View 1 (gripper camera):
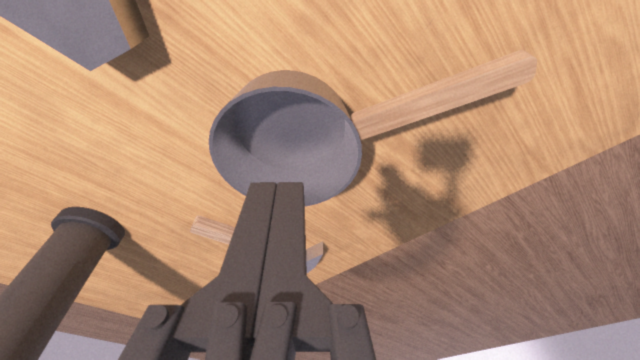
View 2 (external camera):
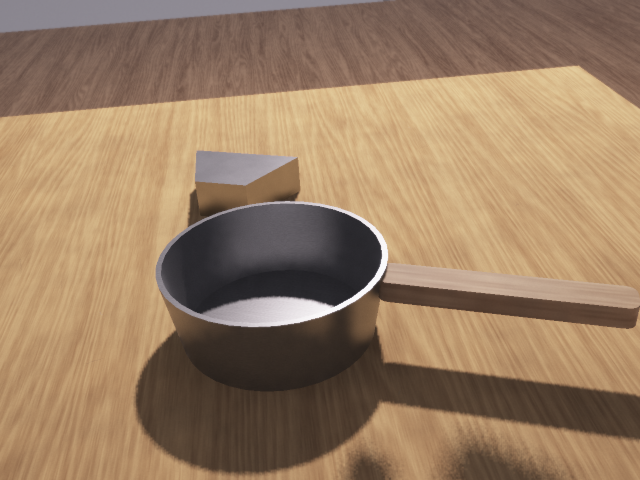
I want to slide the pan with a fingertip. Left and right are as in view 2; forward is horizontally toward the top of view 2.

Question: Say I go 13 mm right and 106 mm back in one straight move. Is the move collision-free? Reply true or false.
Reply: true
